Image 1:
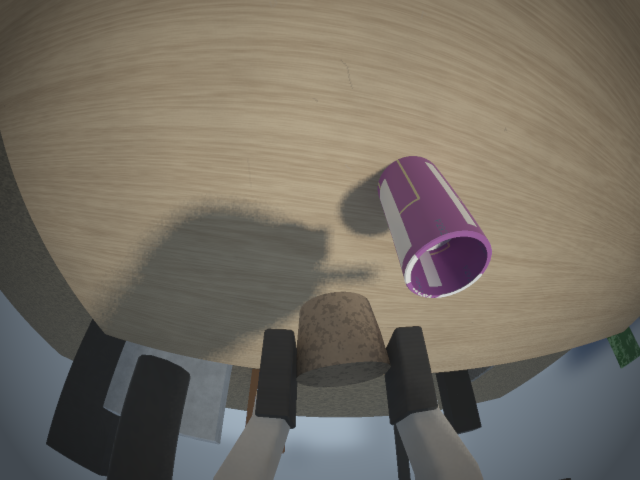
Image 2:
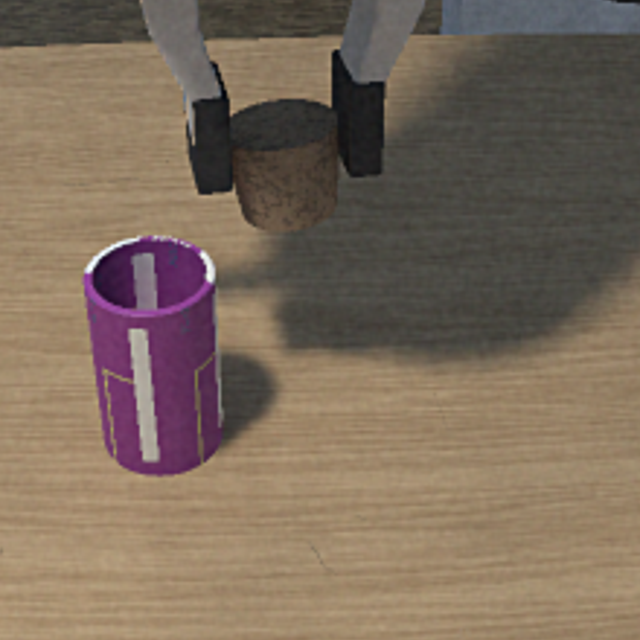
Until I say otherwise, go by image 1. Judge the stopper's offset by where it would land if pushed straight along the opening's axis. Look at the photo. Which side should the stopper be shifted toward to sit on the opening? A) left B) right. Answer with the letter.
B
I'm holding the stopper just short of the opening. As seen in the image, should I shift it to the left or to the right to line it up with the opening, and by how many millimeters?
To the right, 39.5 mm
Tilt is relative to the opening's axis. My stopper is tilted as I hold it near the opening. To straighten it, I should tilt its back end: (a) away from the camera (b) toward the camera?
b
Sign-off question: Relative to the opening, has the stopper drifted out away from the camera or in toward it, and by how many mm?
Out away from the camera, 3.1 mm
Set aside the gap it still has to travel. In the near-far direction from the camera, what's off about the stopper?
It's too far from the camera.
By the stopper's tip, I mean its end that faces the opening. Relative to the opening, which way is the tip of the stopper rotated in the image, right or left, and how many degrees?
Left, 2.9 degrees
